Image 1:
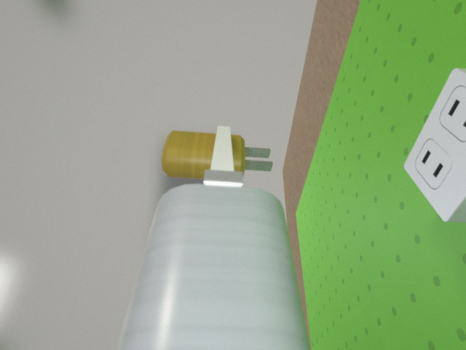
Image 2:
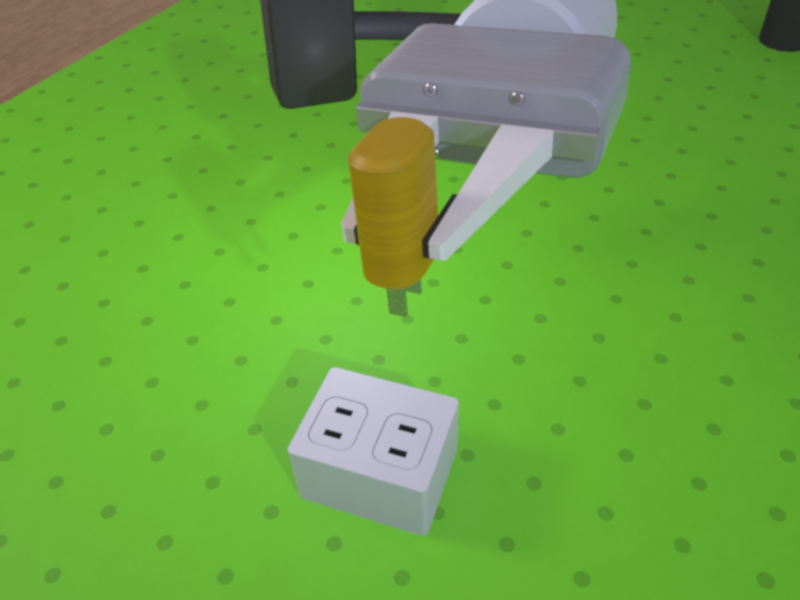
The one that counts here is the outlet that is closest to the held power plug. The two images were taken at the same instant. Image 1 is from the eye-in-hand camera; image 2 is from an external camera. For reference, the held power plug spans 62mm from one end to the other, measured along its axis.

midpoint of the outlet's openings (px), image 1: (431, 163)
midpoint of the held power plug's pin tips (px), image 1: (270, 159)
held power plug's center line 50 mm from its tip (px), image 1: (187, 154)
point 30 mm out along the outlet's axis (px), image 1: (377, 160)
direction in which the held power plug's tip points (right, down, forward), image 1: [1.00, 0.06, 0.05]
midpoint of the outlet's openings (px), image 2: (402, 440)
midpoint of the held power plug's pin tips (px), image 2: (405, 303)
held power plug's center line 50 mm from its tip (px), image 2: (394, 174)
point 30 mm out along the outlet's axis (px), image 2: (400, 397)
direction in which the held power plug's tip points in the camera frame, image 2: [0.07, 0.77, 0.64]
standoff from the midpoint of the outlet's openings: 89.2 mm
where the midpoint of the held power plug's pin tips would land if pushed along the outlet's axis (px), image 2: (411, 450)
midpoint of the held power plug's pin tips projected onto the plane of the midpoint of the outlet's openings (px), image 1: (424, 167)

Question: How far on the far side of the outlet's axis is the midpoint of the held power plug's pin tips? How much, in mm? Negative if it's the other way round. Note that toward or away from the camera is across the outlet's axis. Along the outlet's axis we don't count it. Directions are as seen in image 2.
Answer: -5.3

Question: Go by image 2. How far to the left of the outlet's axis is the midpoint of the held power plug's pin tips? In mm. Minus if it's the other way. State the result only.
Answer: -3.7

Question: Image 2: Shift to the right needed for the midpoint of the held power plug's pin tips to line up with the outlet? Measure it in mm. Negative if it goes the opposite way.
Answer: -3.7

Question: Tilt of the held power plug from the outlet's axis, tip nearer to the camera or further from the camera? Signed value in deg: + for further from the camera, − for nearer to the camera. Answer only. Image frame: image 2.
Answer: -5

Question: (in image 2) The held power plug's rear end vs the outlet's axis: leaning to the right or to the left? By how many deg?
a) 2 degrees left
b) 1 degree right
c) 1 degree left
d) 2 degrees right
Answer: a

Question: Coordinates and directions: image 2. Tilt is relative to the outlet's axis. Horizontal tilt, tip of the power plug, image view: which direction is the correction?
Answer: Left

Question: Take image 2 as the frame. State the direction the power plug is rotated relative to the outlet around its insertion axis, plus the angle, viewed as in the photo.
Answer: clockwise, 3°

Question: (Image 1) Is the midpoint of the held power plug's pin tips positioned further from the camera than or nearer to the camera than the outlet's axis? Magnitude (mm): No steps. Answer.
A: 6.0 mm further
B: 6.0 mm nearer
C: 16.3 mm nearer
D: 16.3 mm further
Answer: A

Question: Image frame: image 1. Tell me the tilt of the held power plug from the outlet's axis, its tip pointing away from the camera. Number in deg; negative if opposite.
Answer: 5
